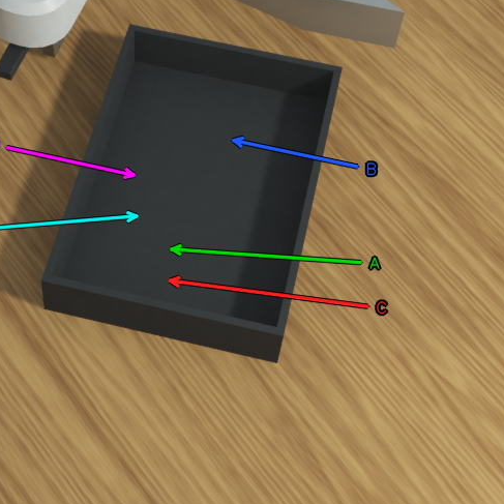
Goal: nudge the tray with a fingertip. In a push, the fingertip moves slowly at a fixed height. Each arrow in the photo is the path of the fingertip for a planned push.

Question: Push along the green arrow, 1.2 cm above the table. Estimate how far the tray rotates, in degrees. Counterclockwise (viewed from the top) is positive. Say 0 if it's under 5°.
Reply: -31
